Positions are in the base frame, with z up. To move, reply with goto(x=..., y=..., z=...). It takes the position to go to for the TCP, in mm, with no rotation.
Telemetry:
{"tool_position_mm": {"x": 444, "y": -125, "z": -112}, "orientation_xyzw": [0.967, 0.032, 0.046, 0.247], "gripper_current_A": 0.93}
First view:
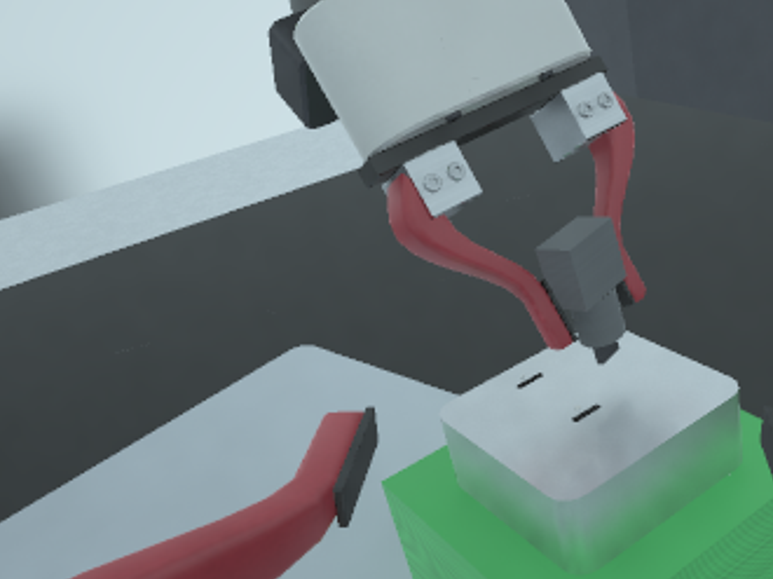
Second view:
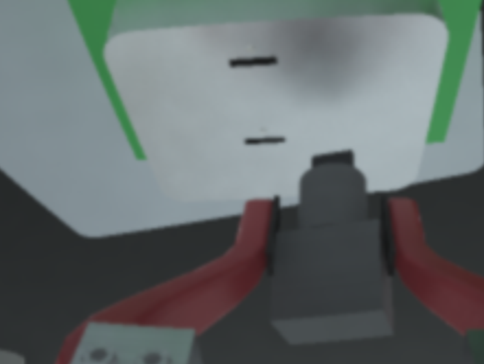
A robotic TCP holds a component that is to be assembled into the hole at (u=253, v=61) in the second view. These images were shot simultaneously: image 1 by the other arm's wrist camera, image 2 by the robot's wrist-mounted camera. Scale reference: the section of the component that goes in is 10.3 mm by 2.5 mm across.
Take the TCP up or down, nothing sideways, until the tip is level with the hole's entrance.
goto(x=444, y=-125, z=-122)

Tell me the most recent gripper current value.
0.93 A
